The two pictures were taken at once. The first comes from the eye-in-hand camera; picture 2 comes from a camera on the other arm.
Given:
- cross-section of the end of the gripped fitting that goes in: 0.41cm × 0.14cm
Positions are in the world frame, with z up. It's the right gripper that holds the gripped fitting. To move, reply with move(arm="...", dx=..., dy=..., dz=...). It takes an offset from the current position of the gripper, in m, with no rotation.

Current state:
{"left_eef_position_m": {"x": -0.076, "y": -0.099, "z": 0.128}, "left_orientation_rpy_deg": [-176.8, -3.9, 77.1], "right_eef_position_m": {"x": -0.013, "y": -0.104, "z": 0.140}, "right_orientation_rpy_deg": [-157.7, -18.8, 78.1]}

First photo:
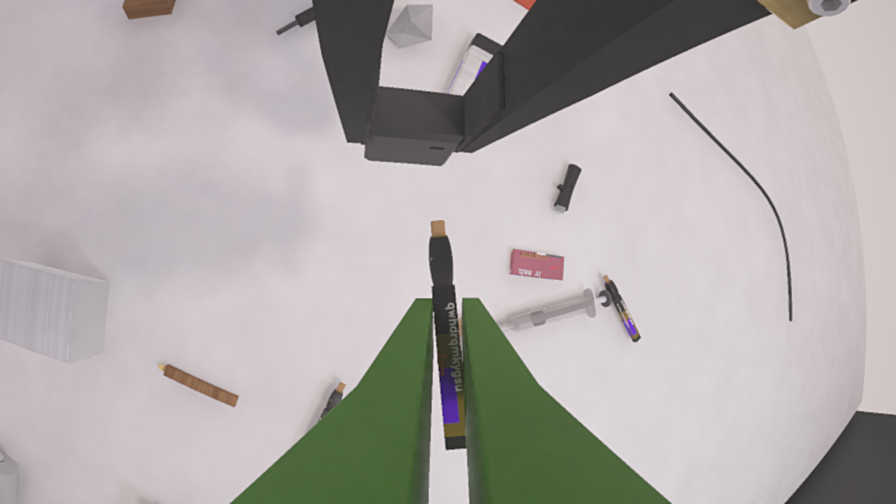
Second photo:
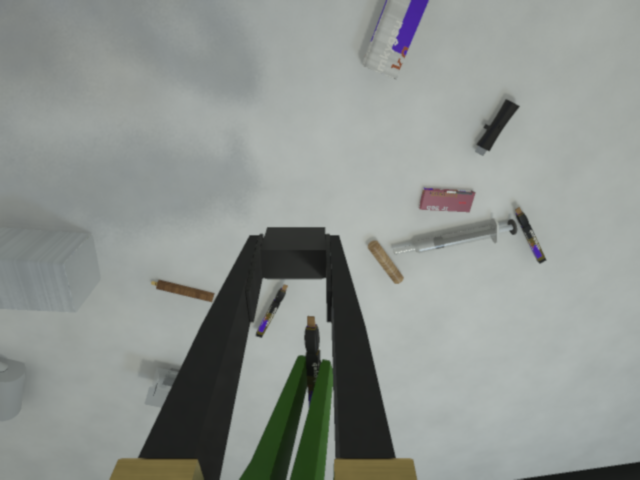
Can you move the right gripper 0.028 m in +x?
move(arm="right", dx=0.028, dy=0.000, dz=0.000)
